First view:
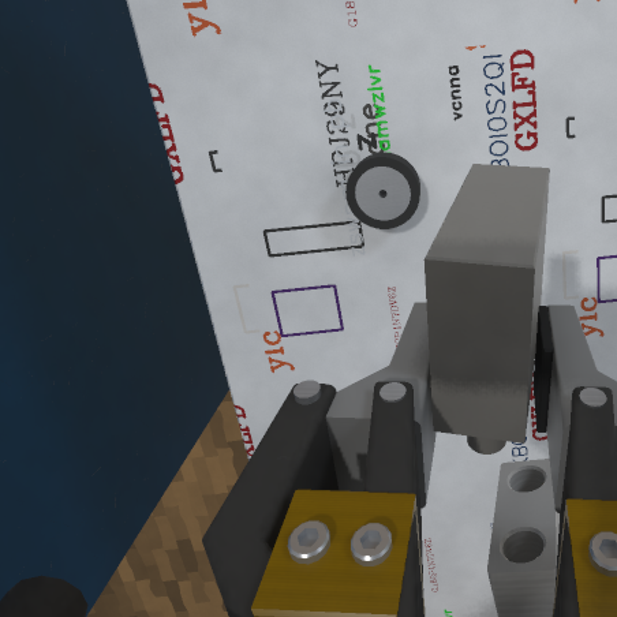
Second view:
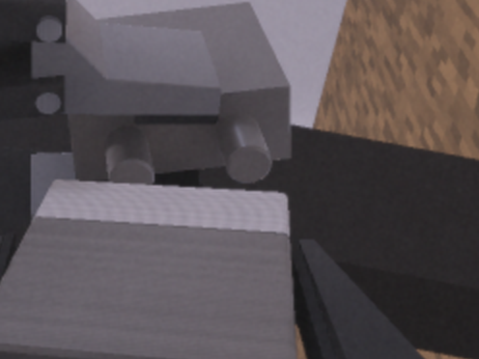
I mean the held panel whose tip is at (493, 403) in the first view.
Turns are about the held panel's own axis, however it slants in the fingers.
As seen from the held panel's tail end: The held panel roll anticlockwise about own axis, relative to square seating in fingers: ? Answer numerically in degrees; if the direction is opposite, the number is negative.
-7
